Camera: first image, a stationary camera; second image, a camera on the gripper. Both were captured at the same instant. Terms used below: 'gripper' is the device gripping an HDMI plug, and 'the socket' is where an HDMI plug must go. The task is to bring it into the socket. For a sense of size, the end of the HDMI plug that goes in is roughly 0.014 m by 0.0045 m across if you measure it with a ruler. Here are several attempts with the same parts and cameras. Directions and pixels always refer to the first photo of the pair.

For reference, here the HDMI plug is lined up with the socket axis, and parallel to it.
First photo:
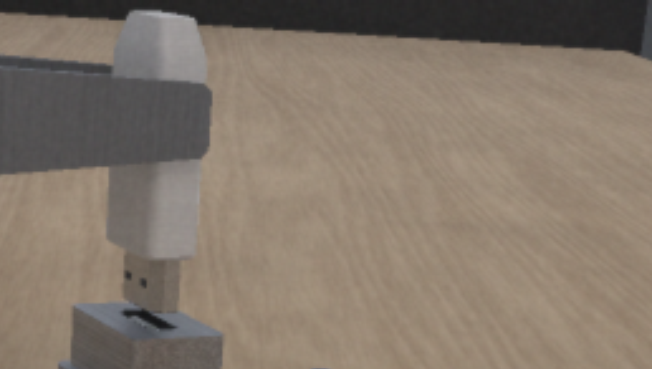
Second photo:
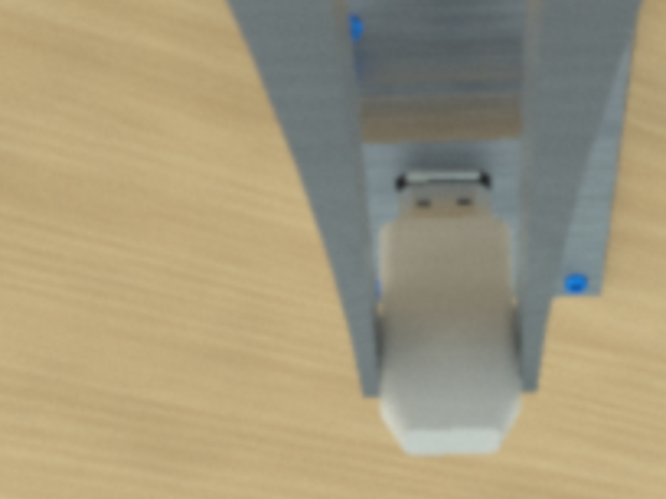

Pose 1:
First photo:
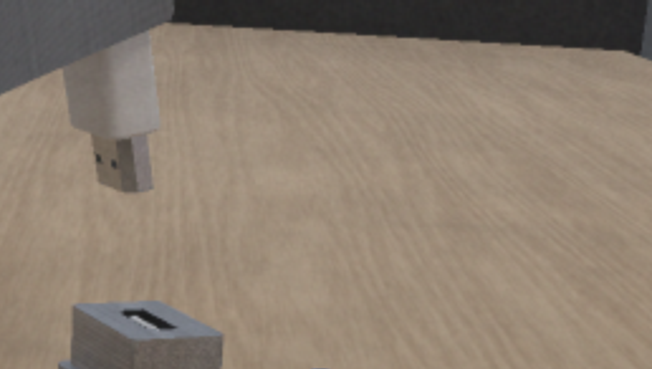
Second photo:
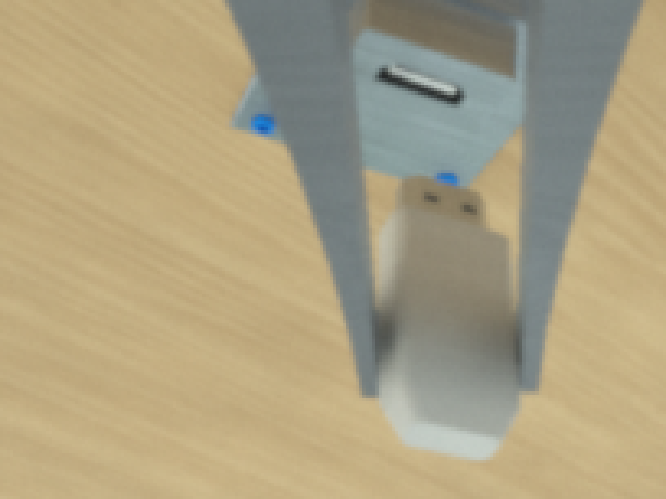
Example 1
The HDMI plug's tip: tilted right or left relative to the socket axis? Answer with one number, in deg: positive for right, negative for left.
10
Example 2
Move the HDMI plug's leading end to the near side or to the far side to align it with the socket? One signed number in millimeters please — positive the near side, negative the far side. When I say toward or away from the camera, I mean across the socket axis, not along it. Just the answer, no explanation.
1.5
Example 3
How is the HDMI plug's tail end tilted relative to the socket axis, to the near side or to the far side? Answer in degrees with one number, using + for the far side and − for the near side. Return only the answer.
-4
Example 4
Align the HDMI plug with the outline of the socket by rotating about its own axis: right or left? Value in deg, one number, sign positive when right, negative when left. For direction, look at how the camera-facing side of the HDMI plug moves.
0
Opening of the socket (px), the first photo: (146, 319)
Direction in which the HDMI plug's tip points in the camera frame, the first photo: [0.12, 0.89, 0.44]

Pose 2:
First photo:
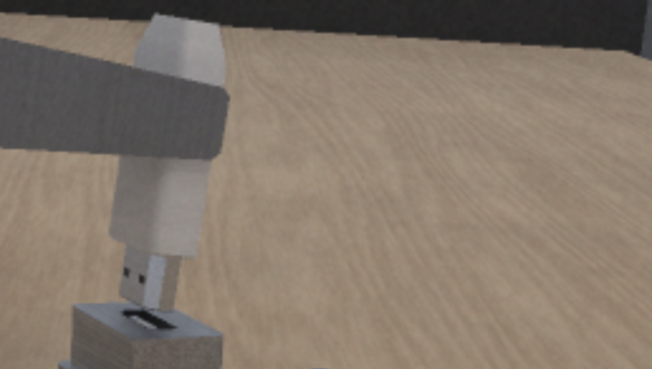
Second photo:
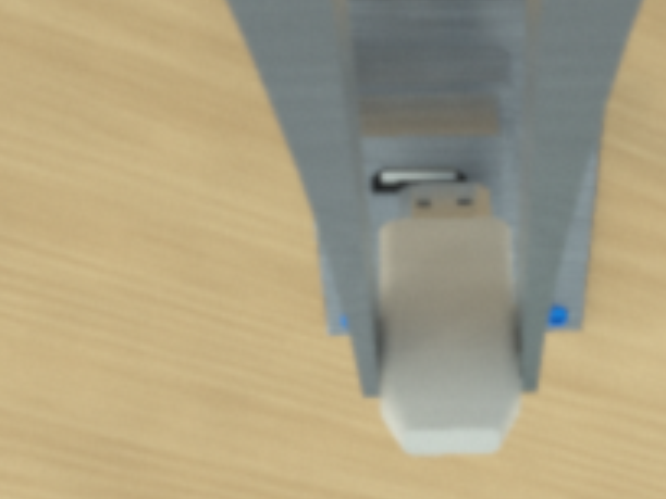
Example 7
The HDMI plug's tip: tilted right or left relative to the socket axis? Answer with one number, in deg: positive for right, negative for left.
-6
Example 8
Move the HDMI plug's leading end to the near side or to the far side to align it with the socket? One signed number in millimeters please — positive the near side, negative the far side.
3.8
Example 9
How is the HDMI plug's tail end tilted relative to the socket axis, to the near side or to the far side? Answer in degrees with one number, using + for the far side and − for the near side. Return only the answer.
3
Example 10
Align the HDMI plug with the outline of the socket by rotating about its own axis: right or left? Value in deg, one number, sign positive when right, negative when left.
0
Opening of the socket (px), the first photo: (146, 319)
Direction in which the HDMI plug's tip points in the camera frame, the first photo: [-0.16, 0.94, 0.31]
